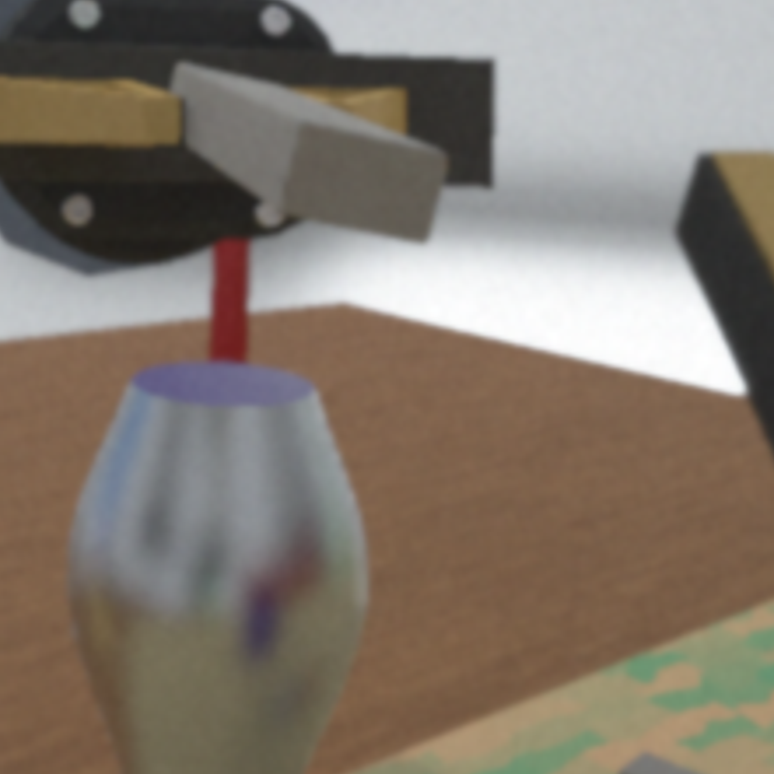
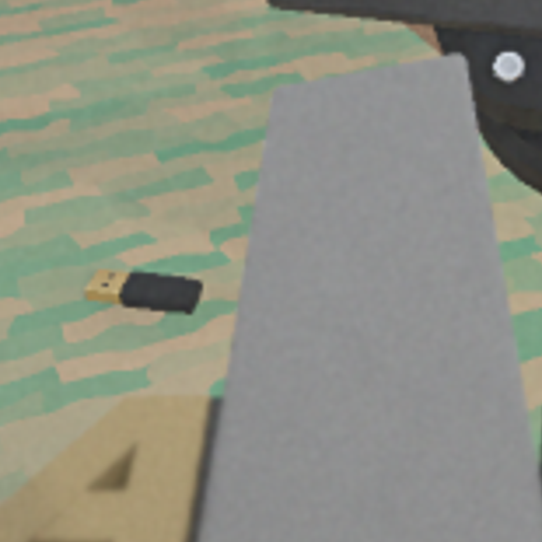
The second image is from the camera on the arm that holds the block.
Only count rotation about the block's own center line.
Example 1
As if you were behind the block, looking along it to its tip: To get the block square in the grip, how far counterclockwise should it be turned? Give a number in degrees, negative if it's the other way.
-11
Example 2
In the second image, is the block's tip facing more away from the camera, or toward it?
away
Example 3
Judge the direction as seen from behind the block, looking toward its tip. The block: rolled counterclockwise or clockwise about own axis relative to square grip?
counterclockwise
